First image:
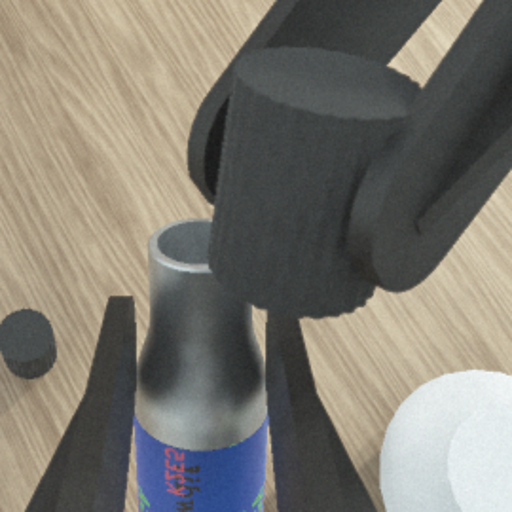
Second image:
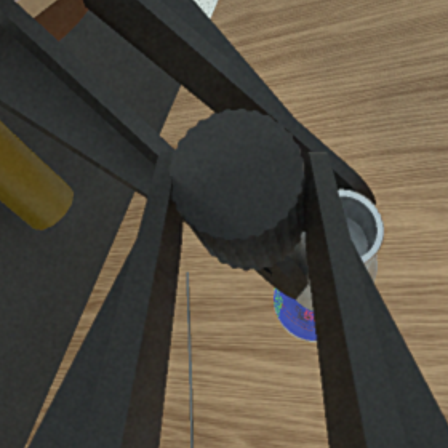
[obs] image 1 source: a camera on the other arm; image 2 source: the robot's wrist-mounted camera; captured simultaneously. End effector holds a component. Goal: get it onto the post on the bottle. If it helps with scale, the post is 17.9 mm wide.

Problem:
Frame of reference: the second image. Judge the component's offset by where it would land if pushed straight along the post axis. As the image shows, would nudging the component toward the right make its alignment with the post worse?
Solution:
No
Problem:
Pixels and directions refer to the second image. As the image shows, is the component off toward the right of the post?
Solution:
No
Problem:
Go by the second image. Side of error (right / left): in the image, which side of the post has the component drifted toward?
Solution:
Left
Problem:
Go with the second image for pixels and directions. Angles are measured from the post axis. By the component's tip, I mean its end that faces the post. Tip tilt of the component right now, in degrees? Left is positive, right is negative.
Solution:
-5°
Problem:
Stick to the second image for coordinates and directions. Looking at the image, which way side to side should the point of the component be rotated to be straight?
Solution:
Left
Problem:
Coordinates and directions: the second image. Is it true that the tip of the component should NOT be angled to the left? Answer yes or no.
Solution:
no
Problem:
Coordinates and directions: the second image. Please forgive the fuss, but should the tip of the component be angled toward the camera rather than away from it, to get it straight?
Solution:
Yes
